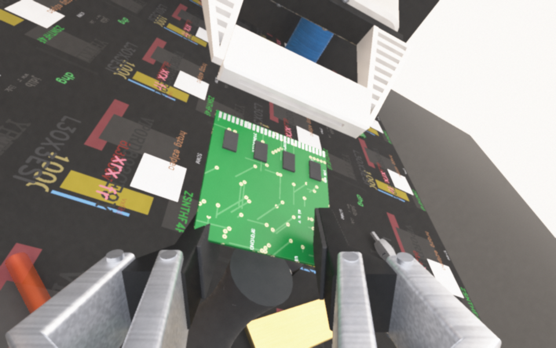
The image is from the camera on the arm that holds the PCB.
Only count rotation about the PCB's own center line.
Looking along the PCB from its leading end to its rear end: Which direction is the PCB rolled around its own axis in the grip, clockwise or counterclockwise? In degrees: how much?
counterclockwise, 28.7 degrees
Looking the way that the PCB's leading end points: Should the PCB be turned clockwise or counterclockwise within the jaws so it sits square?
counterclockwise
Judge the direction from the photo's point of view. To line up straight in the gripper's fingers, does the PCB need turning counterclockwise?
yes
